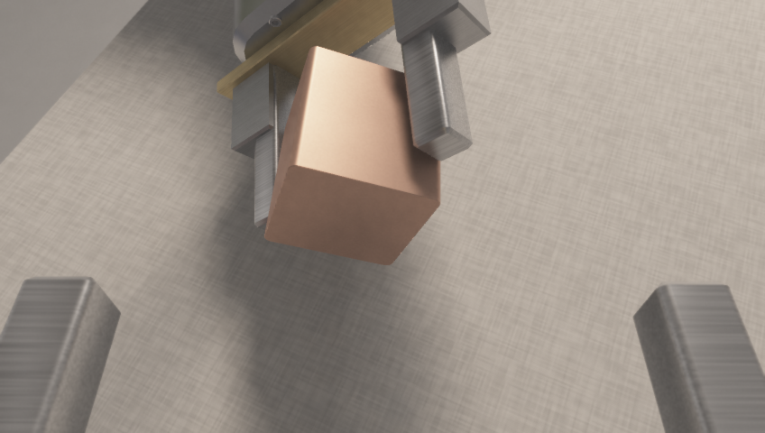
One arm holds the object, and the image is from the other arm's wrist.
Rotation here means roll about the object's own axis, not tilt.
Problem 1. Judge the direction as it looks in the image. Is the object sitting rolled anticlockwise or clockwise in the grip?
anticlockwise

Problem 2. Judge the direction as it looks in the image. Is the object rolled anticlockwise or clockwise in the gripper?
anticlockwise
